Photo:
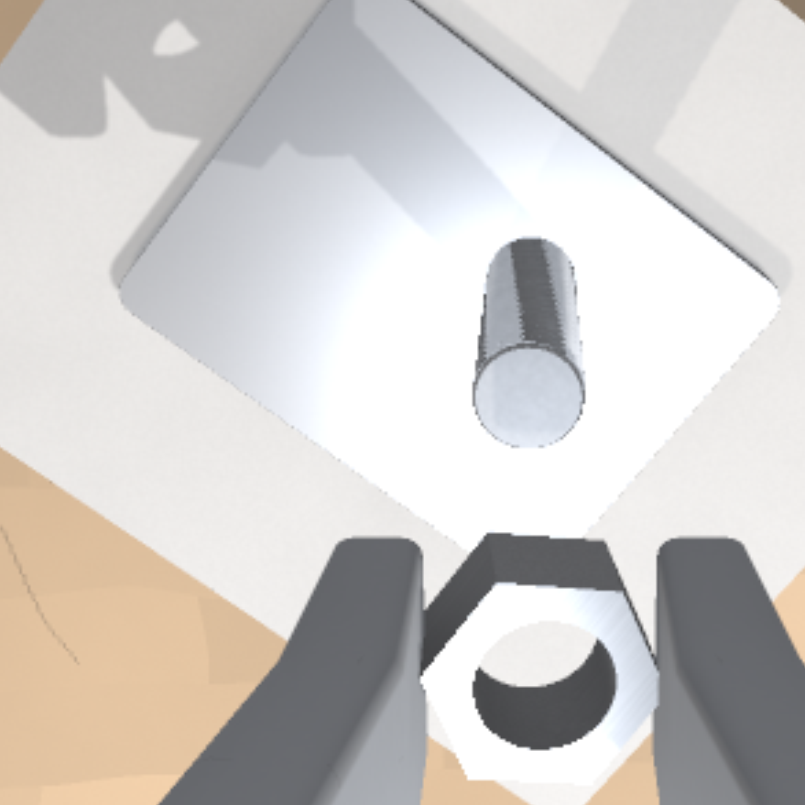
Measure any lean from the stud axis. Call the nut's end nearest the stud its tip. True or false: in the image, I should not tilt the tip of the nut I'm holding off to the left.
True
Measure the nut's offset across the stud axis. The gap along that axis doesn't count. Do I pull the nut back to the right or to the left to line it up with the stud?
left
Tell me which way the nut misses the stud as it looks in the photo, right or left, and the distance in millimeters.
Right, 0.7 millimeters
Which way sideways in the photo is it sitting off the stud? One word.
right
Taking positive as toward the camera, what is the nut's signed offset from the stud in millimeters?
-17.4 mm
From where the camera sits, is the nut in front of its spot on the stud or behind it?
behind
